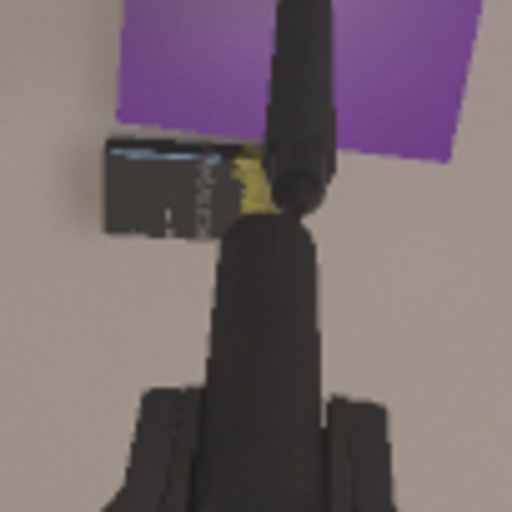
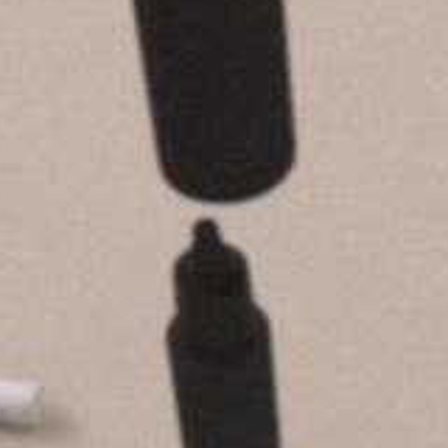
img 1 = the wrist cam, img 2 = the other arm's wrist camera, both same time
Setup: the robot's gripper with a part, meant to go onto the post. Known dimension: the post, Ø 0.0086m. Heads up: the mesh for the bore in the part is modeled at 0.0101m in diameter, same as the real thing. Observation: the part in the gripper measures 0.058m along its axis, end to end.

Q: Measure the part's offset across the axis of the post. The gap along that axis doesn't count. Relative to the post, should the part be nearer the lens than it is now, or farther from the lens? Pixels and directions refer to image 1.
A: Nearer
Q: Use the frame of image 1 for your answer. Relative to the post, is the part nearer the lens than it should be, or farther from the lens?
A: Farther
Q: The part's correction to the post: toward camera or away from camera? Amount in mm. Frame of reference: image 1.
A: Toward camera, 0.7 mm.
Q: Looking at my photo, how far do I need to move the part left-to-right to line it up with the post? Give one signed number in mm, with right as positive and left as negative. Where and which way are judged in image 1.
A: +3.6 mm
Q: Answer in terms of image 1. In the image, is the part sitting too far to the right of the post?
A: No
